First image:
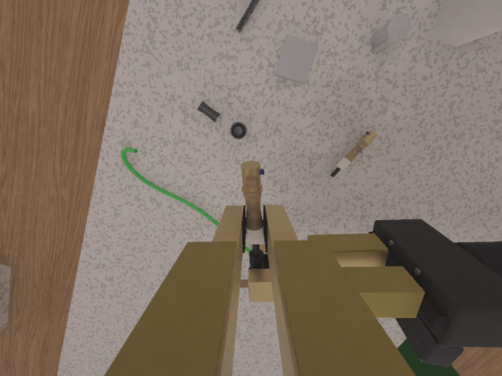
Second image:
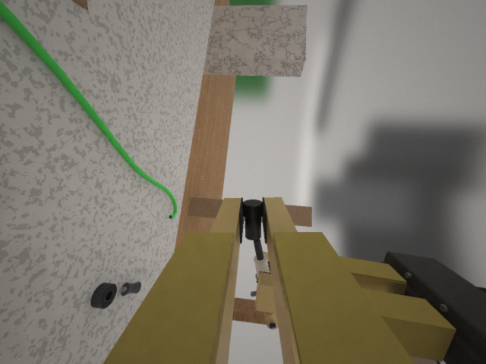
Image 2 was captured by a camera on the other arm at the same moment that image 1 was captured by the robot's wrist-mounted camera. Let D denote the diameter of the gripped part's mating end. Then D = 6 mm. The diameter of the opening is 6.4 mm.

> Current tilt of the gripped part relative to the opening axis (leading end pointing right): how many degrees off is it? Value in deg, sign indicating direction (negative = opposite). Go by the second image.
-9
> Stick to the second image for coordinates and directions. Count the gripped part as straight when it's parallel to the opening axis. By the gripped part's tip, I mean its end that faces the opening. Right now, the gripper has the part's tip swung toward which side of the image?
Left
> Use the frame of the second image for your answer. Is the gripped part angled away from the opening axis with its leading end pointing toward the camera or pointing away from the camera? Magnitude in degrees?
toward, 1°
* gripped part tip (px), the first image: [256, 253]
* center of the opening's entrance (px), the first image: [256, 253]
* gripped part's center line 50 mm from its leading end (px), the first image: [253, 207]
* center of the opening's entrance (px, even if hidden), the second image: [253, 236]
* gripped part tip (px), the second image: [256, 239]
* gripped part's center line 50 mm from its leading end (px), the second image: [266, 291]
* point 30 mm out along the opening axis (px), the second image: [253, 268]
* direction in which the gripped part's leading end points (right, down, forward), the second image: [-0.19, -0.96, -0.21]
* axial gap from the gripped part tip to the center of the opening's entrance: 3.2 mm
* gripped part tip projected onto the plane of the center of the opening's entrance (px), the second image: [256, 236]
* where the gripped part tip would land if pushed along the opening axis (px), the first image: [256, 255]
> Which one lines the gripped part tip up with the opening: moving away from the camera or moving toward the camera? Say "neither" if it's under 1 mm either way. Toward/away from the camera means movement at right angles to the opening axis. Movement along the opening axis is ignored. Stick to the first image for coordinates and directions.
away
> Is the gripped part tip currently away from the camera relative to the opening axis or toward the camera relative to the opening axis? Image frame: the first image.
toward
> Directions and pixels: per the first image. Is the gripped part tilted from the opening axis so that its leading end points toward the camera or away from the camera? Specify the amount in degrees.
away, 9°
